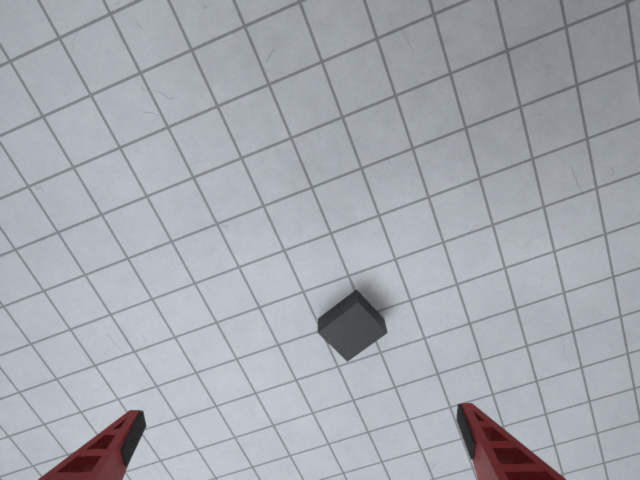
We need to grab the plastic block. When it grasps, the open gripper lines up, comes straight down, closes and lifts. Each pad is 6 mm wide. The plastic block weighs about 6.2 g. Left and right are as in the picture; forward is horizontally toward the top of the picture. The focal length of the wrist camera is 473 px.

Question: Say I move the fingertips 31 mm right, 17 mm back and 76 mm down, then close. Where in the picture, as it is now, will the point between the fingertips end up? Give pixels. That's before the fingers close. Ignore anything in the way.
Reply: (372, 330)

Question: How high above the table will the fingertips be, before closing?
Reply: 7 mm

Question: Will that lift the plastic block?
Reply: Yes.
